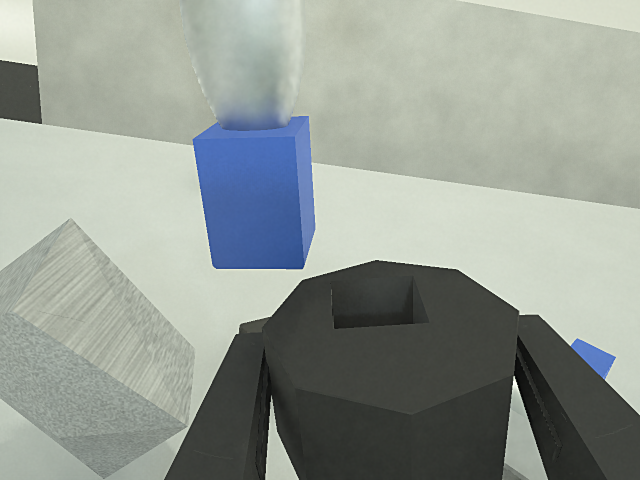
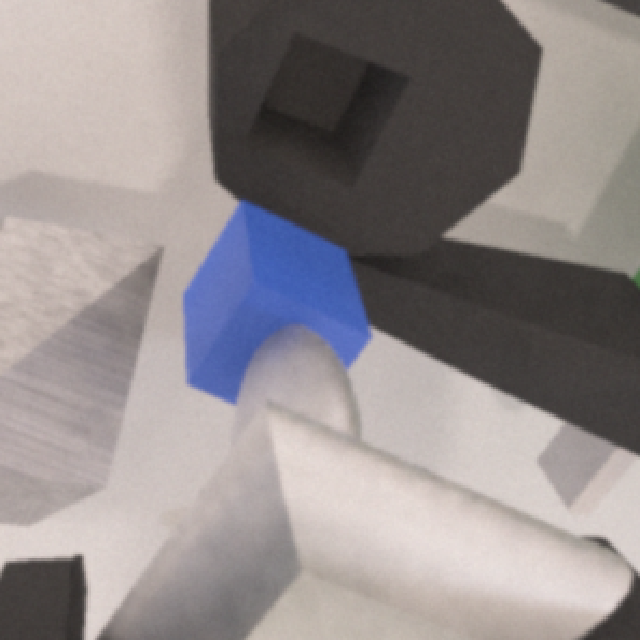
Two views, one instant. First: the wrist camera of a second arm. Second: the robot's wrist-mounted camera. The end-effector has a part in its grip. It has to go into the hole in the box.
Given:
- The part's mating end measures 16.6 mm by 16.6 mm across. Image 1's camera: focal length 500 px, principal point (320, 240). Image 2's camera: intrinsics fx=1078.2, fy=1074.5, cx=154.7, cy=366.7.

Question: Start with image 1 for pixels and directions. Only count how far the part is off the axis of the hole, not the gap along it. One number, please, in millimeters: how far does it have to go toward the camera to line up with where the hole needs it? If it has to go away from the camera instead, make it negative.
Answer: +2 mm
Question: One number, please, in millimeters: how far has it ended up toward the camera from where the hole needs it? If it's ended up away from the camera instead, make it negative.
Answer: -2 mm
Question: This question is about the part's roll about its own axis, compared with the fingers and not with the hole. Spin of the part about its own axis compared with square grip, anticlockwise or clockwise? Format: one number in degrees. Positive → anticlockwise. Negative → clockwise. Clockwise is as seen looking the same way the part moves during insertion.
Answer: -31
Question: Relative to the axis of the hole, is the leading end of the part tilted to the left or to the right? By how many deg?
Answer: Left, 1°
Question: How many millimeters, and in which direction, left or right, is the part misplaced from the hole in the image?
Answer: 20 mm, left
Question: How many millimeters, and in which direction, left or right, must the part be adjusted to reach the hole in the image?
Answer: 20 mm, right
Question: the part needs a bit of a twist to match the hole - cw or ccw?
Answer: ccw
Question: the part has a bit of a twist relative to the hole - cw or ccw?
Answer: cw
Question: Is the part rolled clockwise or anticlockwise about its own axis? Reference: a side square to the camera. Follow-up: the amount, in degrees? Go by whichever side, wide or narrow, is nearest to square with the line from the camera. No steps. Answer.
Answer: Clockwise, 14°
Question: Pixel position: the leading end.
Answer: (267, 249)
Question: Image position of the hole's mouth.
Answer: (376, 300)
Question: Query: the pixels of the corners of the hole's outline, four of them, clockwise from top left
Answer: (330, 281), (413, 275), (429, 322), (332, 329)
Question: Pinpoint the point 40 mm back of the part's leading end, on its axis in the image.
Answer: (244, 22)
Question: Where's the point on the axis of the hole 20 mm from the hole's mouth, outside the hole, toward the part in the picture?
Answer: (373, 206)
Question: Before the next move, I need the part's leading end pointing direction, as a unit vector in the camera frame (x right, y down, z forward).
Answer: [0.05, 0.91, 0.41]
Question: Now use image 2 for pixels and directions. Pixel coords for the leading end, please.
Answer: (262, 269)
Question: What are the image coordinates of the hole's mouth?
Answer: (324, 112)
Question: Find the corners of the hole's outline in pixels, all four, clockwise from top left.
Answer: (294, 31), (411, 77), (352, 187), (241, 146)
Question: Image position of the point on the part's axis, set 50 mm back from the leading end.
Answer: (302, 503)
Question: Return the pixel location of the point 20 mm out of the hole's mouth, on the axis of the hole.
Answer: (345, 173)
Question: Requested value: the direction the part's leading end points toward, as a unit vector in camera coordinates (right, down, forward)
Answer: [0.00, -0.55, 0.83]
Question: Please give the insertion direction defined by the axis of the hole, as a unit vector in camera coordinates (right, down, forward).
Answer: [0.00, -0.58, 0.82]
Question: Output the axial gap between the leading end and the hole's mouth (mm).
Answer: 12 mm
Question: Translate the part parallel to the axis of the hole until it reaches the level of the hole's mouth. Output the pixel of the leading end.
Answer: (256, 229)
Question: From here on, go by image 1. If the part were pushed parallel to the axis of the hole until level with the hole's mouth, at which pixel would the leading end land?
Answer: (275, 303)
